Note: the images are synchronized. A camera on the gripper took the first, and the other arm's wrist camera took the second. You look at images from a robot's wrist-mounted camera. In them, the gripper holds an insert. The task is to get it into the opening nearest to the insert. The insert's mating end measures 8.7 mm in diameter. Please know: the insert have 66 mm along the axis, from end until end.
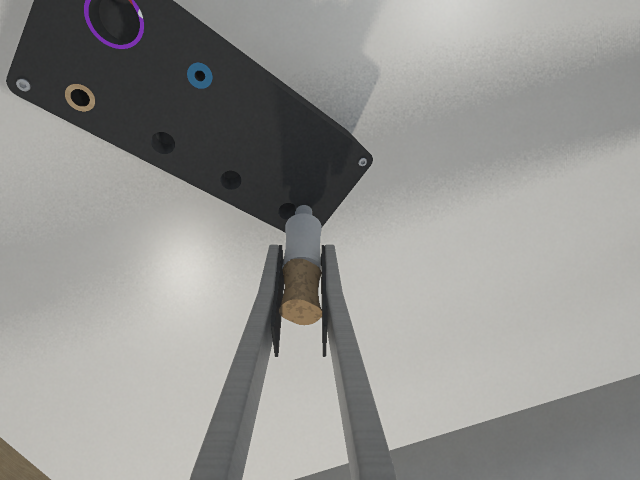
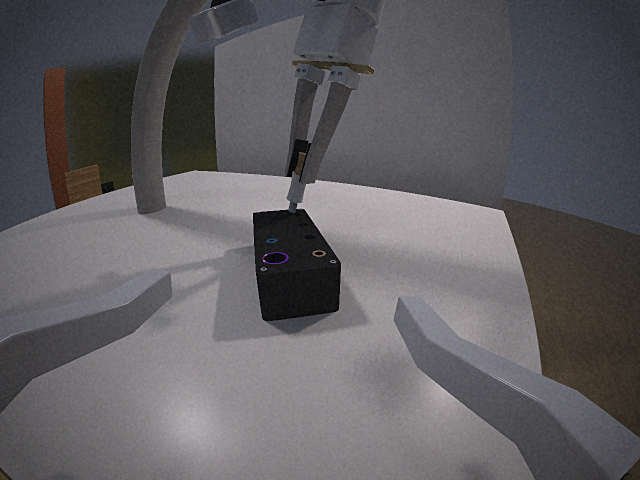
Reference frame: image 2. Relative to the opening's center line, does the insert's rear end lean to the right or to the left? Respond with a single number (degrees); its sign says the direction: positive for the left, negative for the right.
-14

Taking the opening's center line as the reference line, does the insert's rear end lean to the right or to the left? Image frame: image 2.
Right

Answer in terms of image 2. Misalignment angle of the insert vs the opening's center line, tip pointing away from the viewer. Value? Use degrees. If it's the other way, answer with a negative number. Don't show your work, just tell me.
2

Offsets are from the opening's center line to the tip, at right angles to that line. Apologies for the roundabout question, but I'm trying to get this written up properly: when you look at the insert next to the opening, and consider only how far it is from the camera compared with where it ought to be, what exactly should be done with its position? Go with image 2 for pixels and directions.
Move it closer to the camera

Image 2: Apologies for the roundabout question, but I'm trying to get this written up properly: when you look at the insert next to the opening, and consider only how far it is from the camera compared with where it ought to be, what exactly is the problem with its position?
It's too far from the camera
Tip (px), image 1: (304,211)
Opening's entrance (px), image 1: (287,211)
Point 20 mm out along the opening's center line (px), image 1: (293,230)
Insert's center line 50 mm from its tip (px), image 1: (301,282)
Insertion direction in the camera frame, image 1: [-0.22, -0.53, 0.82]
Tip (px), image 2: (291,211)
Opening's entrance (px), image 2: (297,214)
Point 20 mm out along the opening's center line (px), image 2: (296,197)
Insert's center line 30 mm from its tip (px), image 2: (297,186)
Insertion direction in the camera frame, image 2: [0.00, 0.92, 0.39]
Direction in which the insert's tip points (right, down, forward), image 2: [-0.25, 0.88, 0.39]
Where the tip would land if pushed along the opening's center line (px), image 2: (291,213)
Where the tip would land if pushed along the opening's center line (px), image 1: (303,209)
